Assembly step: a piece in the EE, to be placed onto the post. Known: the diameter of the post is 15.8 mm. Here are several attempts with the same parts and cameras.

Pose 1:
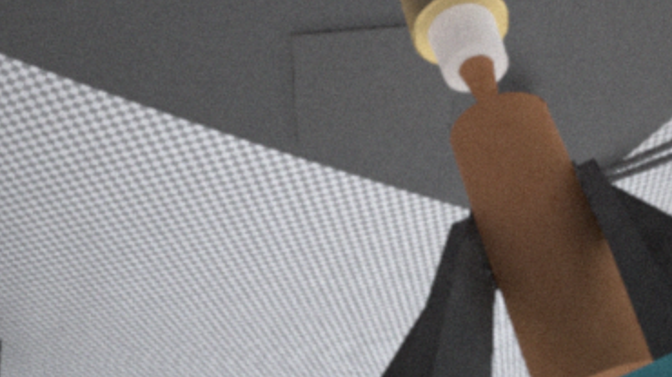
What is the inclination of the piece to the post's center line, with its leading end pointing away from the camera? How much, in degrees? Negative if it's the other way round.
0
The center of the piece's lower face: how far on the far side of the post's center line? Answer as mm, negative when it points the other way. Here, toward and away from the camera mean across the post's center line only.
0.0
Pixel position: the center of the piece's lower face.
[499, 127]
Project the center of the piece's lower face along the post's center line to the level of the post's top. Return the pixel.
[487, 95]

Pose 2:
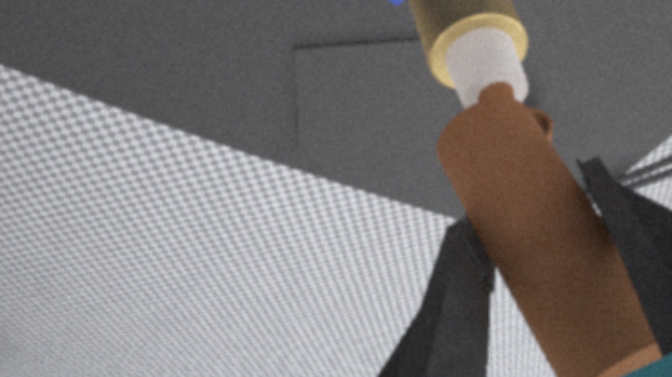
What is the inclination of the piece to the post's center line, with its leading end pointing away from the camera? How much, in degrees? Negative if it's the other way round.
+1
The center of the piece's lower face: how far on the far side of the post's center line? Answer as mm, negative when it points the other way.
-1.2
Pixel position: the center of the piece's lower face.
[484, 135]
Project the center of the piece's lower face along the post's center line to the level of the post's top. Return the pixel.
[481, 129]

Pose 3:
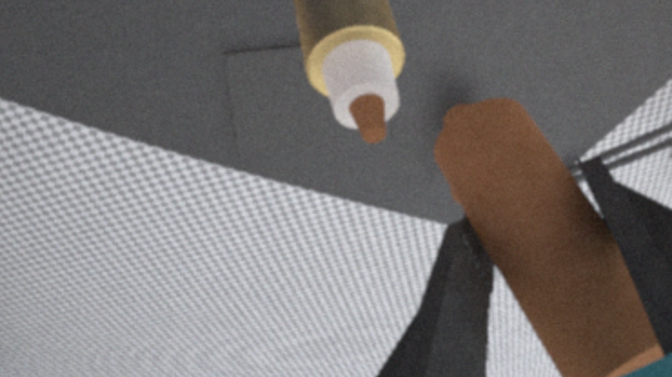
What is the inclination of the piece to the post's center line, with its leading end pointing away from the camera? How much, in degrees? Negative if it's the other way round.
+2
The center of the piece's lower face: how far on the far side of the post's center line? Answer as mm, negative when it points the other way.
-0.1
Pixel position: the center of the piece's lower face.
[481, 136]
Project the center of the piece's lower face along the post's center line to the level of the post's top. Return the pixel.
[468, 104]

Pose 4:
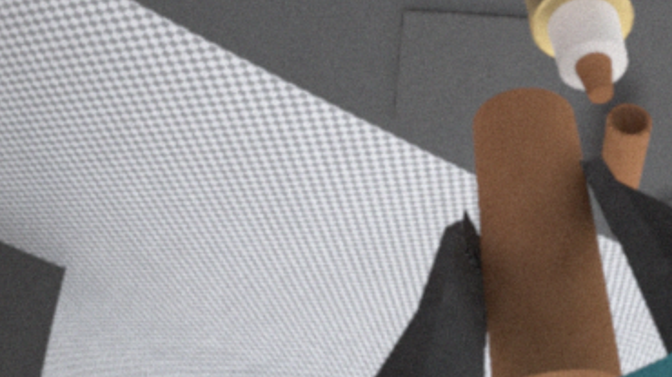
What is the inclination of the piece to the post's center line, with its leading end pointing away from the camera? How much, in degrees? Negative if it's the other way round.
+1
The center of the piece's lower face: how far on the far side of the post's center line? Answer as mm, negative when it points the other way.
+3.1
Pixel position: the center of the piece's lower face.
[523, 122]
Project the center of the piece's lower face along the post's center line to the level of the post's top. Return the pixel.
[523, 121]

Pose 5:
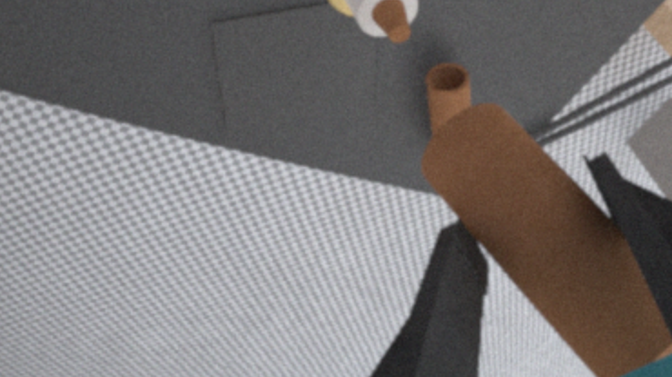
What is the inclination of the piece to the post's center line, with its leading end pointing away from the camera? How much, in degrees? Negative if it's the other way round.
-4
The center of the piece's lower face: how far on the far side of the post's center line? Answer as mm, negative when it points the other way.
+6.2
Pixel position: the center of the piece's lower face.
[464, 143]
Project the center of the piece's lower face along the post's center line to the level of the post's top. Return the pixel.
[413, 50]

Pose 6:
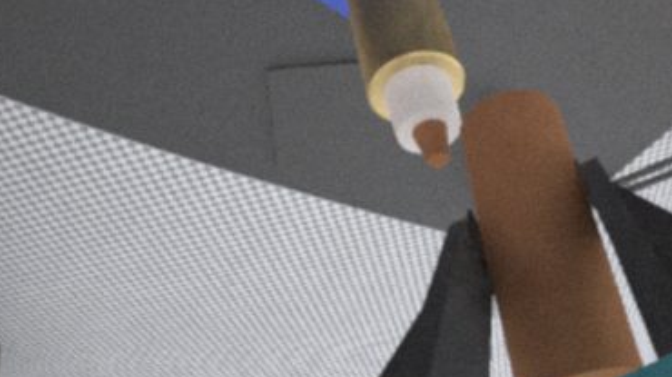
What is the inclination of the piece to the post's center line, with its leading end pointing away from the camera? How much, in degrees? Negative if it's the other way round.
+1
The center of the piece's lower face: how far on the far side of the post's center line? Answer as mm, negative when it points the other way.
-6.0
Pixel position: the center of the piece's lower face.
[510, 125]
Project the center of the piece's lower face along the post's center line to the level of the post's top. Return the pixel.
[507, 117]

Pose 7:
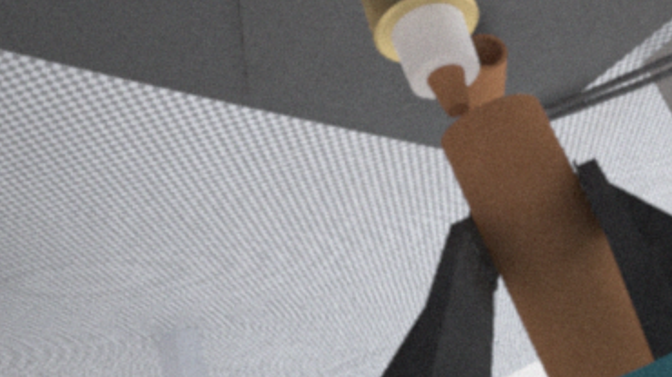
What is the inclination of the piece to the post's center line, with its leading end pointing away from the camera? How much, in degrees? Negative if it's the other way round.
-8
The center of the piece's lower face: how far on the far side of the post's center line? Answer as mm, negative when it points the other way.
+1.6
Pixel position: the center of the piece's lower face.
[489, 123]
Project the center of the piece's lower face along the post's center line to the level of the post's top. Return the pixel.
[482, 105]

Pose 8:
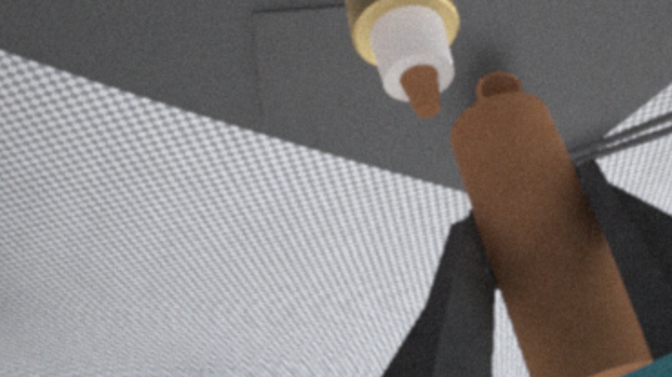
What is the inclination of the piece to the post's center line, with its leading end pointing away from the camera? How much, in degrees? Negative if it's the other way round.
+4
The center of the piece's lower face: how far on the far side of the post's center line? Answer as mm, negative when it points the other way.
+9.7
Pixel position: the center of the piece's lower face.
[499, 127]
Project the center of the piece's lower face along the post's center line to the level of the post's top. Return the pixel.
[496, 119]
